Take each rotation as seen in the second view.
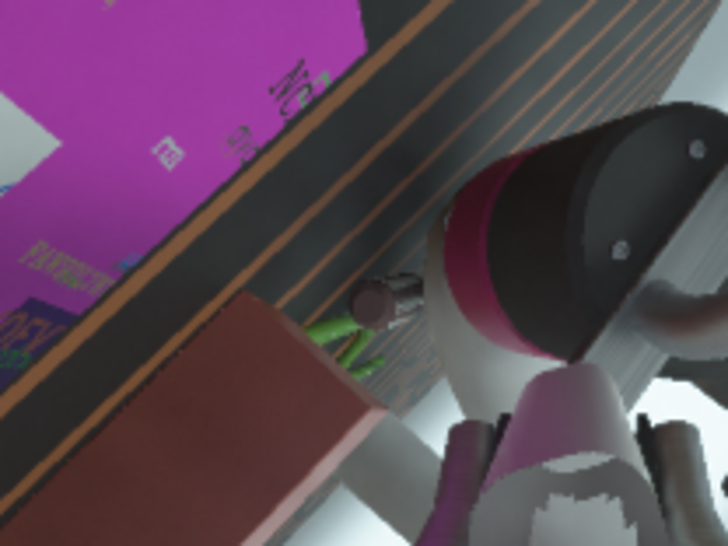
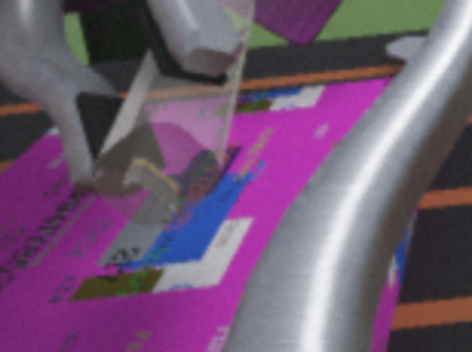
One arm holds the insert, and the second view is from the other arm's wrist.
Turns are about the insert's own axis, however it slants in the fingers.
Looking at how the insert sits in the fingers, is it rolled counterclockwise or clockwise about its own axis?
clockwise
